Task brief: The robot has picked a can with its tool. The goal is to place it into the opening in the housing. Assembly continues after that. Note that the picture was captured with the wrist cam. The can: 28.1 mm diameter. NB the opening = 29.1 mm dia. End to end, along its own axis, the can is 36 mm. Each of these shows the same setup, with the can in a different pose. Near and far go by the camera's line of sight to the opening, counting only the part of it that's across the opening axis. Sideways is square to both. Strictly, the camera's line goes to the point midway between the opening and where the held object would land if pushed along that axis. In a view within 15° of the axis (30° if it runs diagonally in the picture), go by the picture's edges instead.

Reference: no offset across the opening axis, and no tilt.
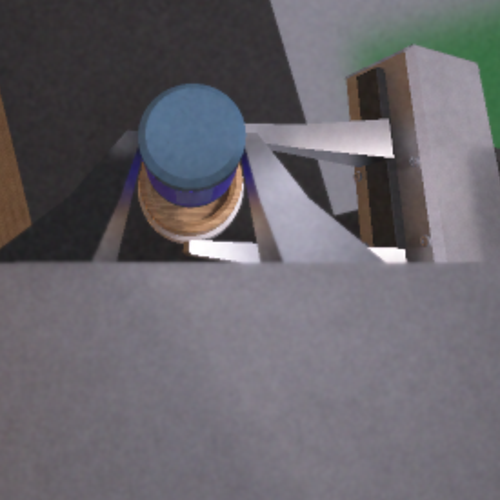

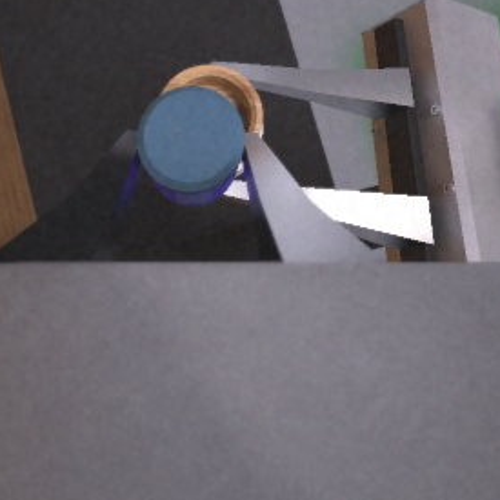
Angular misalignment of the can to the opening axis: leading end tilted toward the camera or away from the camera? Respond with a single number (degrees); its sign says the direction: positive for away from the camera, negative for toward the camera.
2.4

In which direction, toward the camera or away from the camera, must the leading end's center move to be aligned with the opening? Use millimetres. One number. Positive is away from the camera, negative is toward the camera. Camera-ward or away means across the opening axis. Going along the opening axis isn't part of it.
18.4

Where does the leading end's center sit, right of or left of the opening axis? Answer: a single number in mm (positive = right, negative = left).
-4.0
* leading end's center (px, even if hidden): (193, 161)
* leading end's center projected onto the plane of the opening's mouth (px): (193, 166)

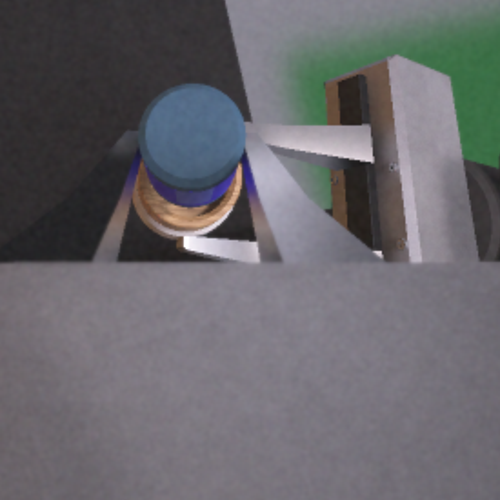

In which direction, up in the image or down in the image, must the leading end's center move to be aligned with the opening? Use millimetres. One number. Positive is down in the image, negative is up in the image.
-1.3

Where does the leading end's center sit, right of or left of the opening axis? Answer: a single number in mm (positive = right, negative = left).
-2.9
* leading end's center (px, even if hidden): (191, 163)
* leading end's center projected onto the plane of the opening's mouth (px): (183, 177)

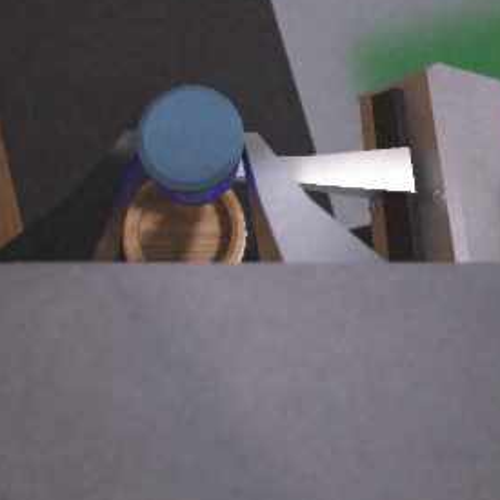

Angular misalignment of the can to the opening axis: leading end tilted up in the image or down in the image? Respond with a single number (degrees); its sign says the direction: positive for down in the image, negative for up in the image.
-1.7

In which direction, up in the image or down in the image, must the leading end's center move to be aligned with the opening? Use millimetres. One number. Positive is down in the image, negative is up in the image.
20.1

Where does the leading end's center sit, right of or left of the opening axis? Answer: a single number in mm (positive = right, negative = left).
2.2
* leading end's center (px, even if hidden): (194, 161)
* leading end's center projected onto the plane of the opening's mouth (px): (194, 162)

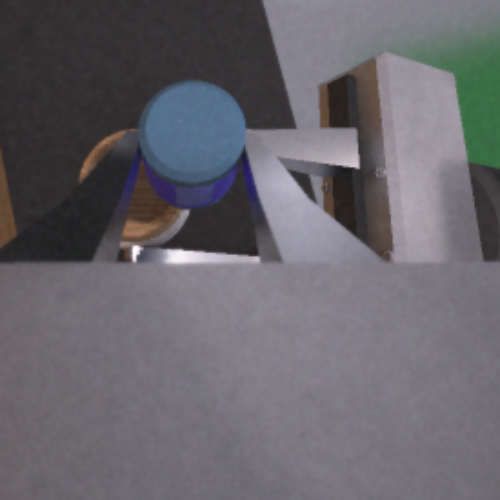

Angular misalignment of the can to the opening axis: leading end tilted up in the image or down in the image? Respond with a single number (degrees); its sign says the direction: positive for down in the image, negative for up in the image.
2.1

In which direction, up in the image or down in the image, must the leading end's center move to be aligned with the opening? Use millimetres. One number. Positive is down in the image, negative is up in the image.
1.1

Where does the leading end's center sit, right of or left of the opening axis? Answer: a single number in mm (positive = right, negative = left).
19.2
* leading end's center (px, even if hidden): (191, 166)
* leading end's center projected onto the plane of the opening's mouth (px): (191, 178)

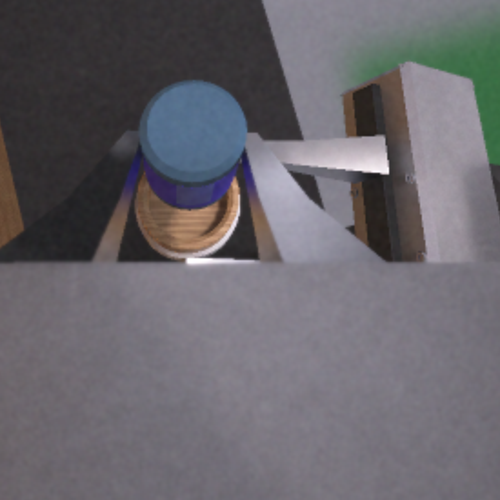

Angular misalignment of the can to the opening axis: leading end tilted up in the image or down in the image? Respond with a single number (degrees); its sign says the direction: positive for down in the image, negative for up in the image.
2.7

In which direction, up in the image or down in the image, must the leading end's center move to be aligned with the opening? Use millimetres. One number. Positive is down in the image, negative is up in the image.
3.5

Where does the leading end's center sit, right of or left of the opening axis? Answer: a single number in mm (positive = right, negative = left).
0.2
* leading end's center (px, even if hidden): (190, 166)
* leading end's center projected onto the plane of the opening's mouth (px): (189, 186)

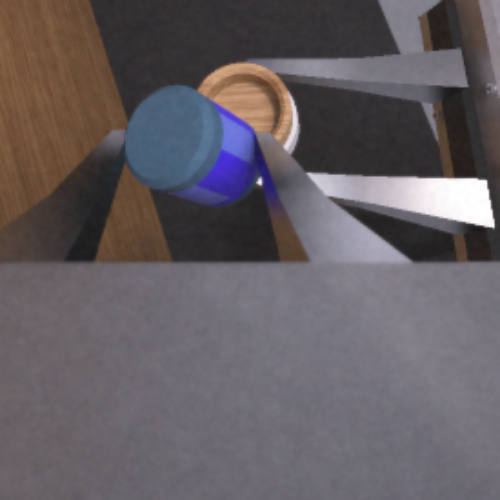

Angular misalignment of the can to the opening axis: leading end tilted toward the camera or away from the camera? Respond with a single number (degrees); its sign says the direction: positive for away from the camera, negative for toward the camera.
-8.9

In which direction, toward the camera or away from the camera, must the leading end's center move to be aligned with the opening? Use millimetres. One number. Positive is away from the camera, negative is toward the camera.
20.3

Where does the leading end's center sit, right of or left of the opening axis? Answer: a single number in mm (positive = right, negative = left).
-13.4
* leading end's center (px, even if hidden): (225, 162)
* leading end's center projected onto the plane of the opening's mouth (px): (235, 175)

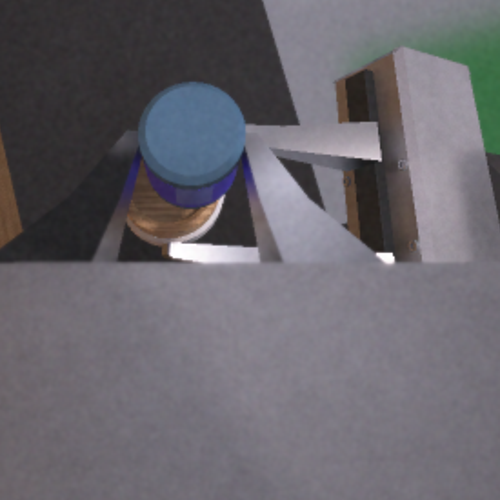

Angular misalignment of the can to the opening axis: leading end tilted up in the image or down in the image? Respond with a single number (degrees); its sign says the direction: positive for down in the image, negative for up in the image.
0.3

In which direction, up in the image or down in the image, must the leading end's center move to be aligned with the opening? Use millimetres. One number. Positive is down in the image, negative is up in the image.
-0.1

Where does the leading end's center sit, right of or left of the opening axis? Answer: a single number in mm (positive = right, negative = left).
7.4
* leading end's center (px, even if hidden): (191, 164)
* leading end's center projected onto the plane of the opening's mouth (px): (191, 179)
